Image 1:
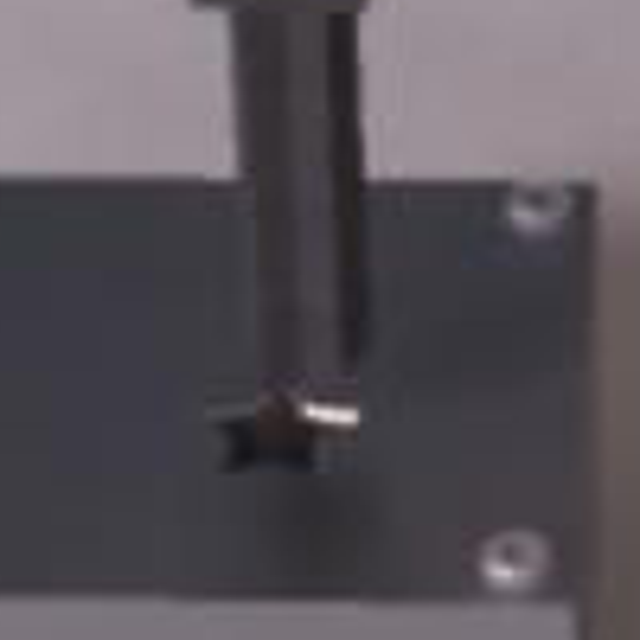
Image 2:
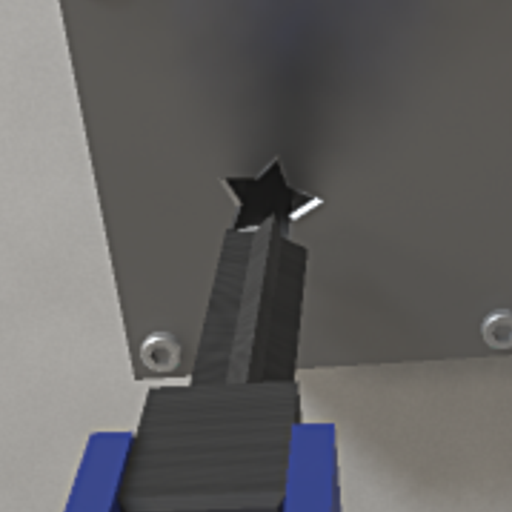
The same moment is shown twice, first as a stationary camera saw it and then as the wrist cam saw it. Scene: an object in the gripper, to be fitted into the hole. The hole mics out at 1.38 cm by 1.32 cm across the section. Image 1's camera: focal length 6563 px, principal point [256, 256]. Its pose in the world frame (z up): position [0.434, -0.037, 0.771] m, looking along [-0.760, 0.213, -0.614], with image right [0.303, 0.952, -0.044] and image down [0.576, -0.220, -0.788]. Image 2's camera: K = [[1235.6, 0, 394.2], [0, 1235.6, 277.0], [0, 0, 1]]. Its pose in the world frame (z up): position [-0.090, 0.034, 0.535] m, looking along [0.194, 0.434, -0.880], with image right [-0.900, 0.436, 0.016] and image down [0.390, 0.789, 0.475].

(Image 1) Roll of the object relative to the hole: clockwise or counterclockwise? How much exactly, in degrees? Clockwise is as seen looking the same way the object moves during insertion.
Clockwise, 1.6°

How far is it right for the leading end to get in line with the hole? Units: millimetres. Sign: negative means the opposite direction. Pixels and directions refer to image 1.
-3.3

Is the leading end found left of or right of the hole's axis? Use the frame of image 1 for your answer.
Right

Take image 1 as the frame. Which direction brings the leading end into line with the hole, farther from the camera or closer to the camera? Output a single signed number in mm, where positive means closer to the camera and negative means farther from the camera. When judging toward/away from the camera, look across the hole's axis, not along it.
-0.5
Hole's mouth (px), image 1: [276, 431]
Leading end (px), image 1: [307, 364]
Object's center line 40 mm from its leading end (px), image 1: [290, 29]
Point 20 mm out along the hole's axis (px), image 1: [268, 269]
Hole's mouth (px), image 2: [267, 204]
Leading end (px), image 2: [264, 249]
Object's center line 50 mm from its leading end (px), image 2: [229, 454]
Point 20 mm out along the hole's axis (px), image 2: [256, 265]
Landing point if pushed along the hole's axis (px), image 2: [268, 224]
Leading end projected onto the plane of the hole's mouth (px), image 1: [311, 432]
